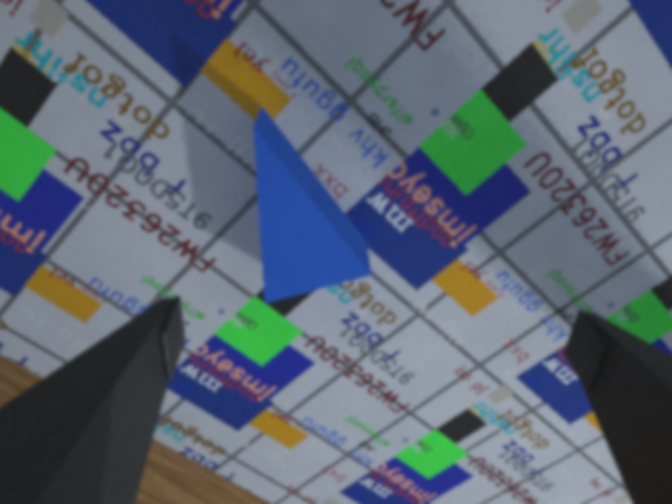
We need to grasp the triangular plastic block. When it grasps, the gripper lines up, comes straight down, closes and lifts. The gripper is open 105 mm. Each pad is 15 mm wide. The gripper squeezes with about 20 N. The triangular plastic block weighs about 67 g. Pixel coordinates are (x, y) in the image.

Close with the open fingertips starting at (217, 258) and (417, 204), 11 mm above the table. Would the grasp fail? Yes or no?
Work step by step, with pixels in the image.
Way in: clear.
The fingers overlap it by 21 mm from their tips.
Width at the pads: 46 mm
Once gripped, the pads press on it about 20° from head-on.
Weight: about 67 g
Center of mass: (300, 225), 8 mm horizontally from the middle of where it's gripped
The pads can hold that.
Answer: No
